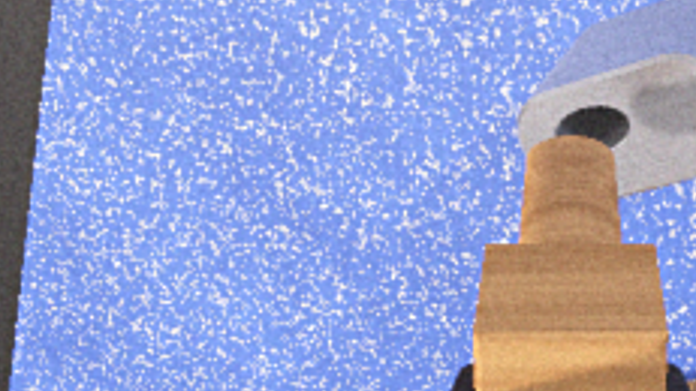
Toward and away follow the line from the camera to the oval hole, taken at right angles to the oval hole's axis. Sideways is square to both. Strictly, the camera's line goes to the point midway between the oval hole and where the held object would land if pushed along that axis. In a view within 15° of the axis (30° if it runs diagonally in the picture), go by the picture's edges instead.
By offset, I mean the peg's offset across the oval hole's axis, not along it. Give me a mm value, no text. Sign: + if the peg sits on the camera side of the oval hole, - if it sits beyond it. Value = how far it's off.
6
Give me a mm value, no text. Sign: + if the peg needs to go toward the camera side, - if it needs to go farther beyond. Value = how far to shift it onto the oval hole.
-6
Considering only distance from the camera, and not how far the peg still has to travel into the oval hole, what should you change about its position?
Move it farther from the camera
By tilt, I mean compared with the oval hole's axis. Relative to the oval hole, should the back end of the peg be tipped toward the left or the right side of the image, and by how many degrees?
Toward the left side, 12 degrees
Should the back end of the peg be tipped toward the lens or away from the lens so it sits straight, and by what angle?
Away from the lens, 15°
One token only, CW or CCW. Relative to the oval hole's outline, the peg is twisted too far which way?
CW
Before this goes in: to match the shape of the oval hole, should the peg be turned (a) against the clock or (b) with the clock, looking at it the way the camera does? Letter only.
a
